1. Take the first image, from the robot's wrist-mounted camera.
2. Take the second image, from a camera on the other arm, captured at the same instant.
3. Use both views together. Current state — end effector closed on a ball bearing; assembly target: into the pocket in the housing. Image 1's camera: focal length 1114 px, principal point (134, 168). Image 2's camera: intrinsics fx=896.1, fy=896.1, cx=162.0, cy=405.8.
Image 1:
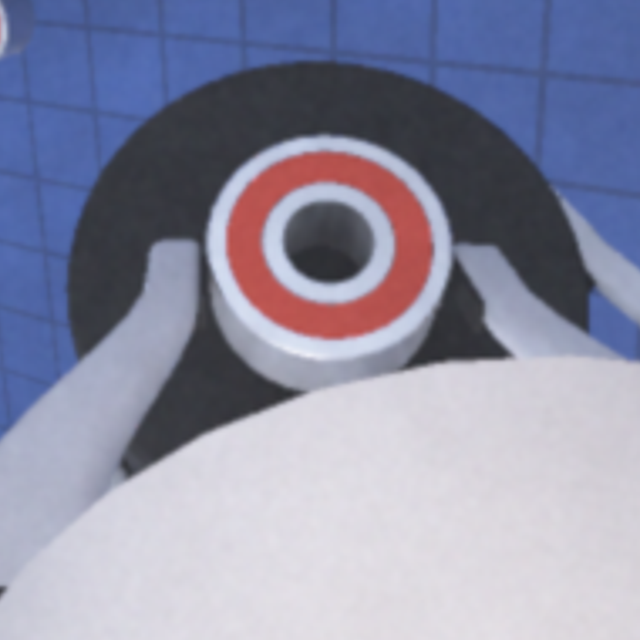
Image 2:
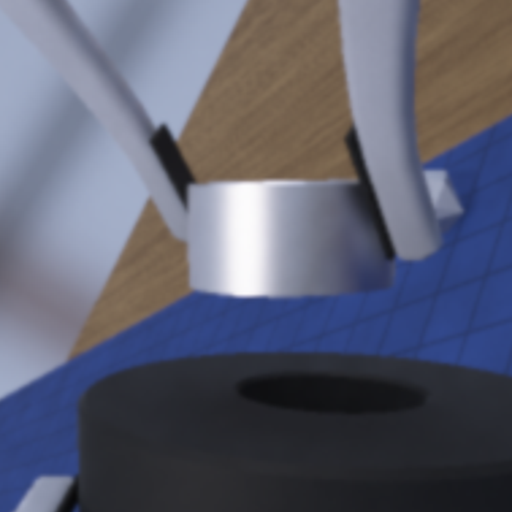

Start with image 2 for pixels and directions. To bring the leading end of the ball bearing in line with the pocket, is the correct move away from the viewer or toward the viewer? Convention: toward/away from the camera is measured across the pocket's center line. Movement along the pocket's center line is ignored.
away
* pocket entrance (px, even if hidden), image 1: (315, 252)
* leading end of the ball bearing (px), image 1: (321, 284)
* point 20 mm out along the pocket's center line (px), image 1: (324, 199)
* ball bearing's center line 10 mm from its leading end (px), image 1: (325, 258)
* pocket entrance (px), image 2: (331, 390)
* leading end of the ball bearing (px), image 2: (290, 284)
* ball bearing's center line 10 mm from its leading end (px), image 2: (291, 220)
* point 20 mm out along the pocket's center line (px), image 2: (337, 275)
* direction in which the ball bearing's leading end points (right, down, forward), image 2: [0.02, 0.97, 0.24]
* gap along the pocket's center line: 19.5 mm
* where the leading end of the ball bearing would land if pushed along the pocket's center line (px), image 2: (285, 403)
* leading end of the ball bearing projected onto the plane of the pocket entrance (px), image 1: (312, 330)
